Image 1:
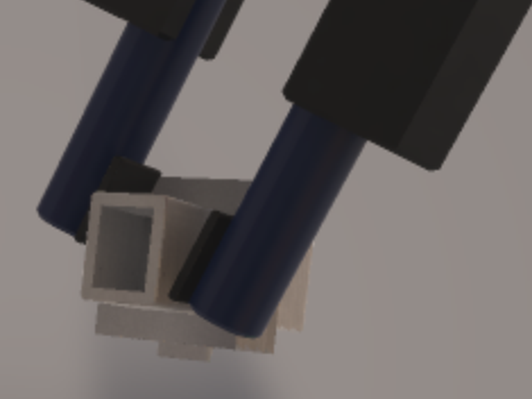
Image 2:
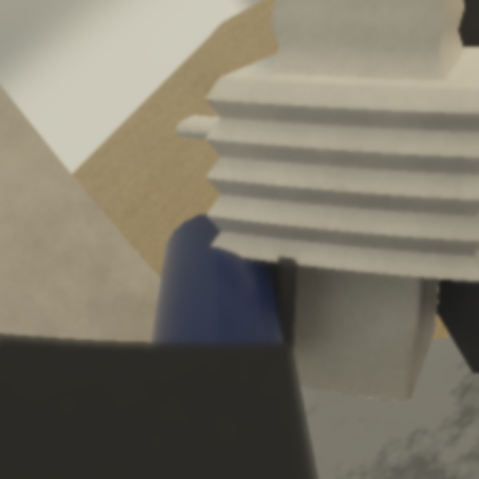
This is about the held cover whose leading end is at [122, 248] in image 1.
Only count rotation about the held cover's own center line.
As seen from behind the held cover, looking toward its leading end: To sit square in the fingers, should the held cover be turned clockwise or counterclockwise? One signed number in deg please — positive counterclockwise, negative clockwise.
23
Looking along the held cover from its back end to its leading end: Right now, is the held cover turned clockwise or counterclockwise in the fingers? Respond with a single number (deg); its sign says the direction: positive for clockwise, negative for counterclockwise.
23
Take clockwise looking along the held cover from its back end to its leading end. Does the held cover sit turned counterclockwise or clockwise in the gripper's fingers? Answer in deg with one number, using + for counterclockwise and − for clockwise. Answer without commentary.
-23
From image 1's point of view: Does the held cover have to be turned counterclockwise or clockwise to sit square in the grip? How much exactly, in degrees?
clockwise, 23 deg
